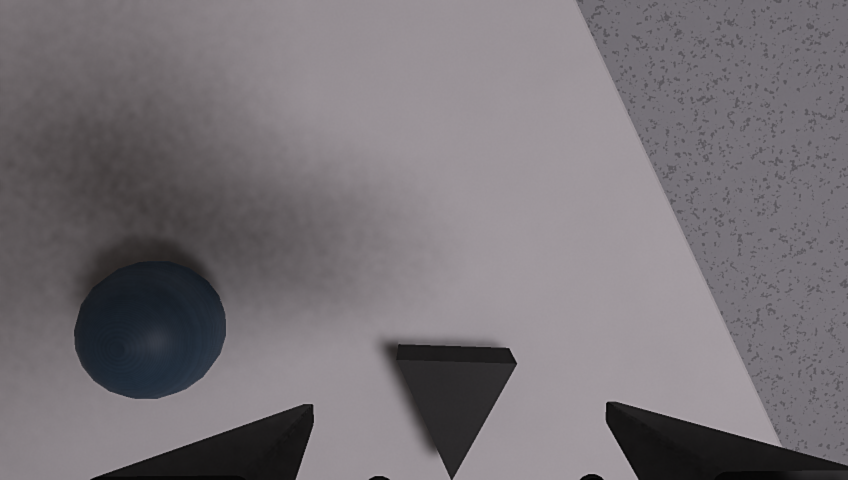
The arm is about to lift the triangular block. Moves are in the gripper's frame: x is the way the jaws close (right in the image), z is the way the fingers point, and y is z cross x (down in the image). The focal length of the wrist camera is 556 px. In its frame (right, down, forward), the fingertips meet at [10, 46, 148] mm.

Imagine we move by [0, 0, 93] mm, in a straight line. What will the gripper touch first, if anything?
Nothing
